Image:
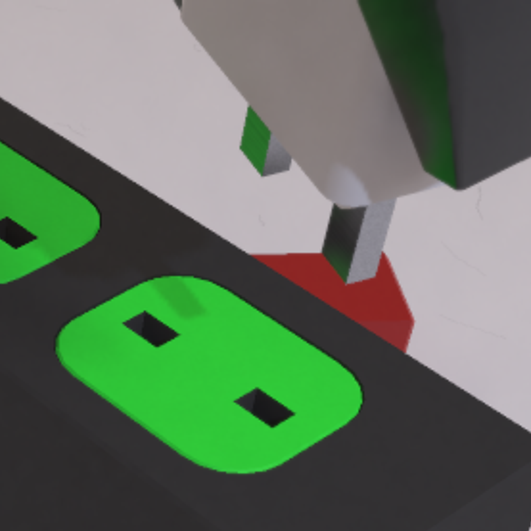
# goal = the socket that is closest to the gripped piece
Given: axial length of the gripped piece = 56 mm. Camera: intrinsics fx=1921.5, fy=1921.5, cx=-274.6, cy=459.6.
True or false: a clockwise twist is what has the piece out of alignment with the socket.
True
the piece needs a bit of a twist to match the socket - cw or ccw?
ccw
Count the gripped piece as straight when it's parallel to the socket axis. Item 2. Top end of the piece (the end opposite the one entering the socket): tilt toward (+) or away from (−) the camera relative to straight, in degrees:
5.2°
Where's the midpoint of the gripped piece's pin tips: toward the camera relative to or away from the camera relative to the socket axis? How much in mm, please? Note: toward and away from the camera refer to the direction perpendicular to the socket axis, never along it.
Toward, 4 mm
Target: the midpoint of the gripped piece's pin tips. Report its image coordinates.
[304, 213]
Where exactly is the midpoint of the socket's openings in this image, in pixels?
[206, 367]
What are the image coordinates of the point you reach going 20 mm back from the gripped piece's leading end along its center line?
[333, 88]
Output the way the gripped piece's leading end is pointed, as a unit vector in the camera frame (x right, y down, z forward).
[0.04, 0.67, 0.75]
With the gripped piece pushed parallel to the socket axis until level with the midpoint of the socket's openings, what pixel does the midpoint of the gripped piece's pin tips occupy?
[262, 397]
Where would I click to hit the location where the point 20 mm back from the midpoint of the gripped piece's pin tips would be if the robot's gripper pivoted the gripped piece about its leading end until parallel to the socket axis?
[334, 80]
